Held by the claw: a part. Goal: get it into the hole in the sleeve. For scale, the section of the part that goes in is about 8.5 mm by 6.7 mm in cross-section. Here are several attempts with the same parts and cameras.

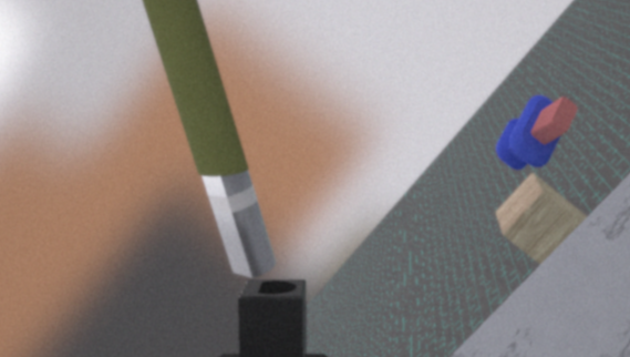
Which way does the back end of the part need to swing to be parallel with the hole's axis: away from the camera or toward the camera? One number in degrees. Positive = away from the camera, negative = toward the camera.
4
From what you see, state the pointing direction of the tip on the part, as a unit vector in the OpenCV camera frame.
[0.26, 0.94, 0.22]

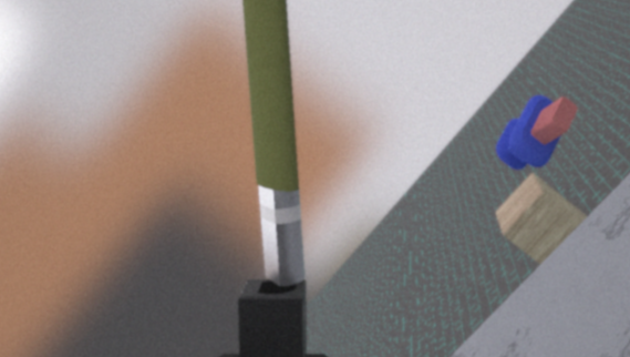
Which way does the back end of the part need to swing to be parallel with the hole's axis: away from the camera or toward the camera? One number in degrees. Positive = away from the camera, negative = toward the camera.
2
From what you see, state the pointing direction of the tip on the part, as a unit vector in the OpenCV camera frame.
[0.05, 0.98, 0.17]

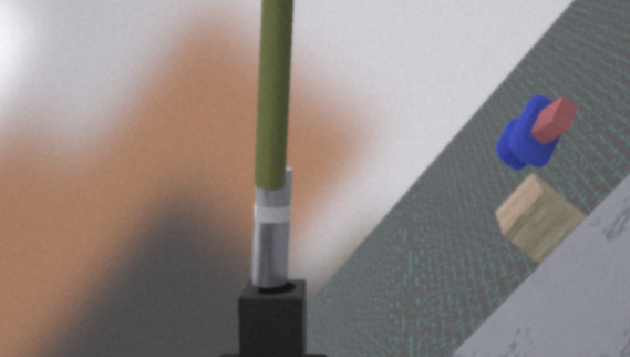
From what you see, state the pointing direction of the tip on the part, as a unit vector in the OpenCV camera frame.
[-0.06, 0.99, 0.13]

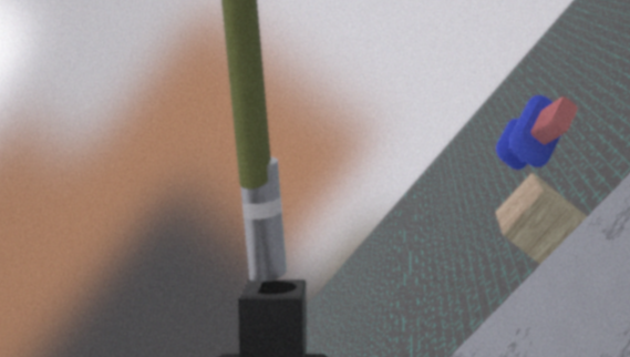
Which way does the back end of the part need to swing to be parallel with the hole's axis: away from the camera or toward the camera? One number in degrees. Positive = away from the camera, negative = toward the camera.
7
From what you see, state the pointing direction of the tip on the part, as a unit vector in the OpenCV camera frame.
[0.06, 0.96, 0.26]

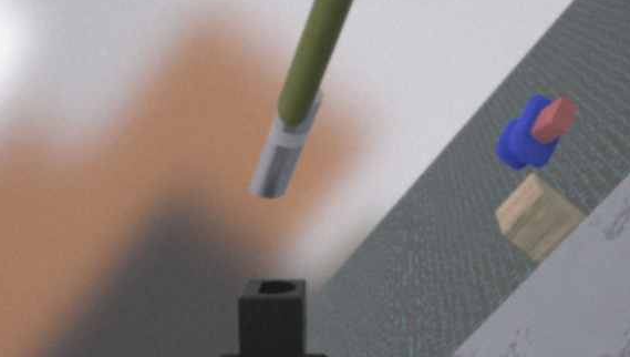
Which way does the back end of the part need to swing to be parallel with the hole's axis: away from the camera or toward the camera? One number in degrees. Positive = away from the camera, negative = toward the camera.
31
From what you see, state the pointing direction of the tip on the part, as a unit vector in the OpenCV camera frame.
[-0.34, 0.75, 0.56]

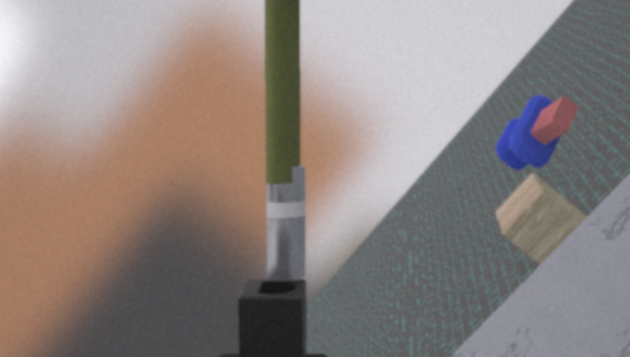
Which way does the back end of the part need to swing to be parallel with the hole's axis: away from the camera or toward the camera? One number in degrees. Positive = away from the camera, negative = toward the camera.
-5
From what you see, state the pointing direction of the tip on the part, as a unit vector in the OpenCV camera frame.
[0.00, 1.00, 0.05]

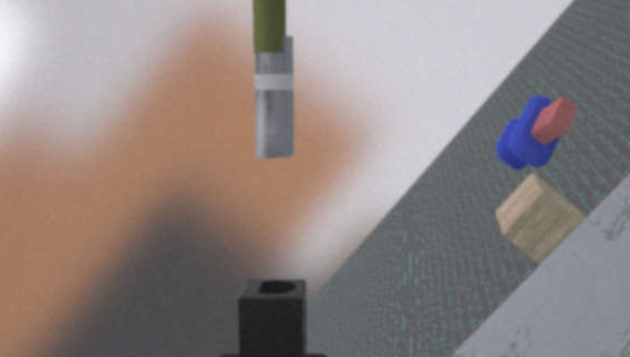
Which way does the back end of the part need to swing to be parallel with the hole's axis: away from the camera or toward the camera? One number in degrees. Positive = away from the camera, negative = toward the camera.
0
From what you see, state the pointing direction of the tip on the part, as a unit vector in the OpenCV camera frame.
[0.00, 0.99, 0.14]

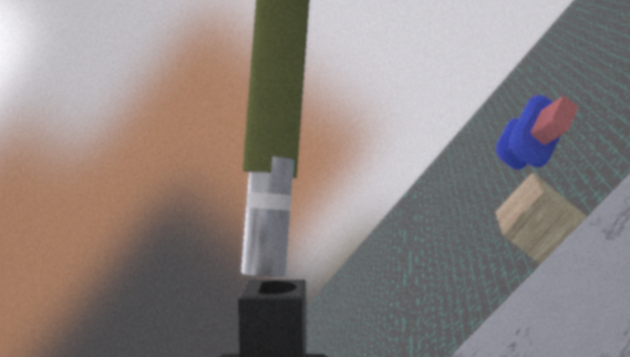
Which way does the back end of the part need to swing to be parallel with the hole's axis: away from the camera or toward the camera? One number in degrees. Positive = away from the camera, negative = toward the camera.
-12
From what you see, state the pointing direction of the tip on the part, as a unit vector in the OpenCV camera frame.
[-0.07, 0.99, -0.08]
